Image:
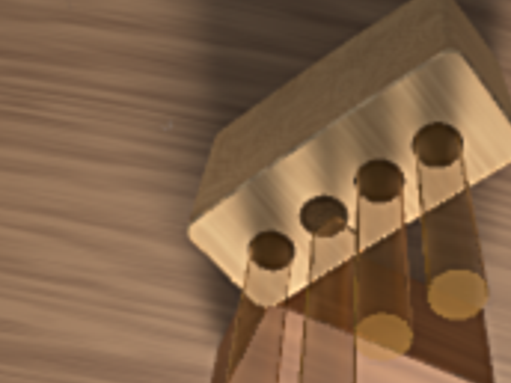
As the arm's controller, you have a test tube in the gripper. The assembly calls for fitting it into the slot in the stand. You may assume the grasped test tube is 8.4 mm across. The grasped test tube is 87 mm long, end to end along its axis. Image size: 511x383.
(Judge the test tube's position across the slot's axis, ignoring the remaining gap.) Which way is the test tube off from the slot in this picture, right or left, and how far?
Right, 2.2 mm
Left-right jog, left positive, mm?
2.2 mm
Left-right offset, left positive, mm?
-2.2 mm
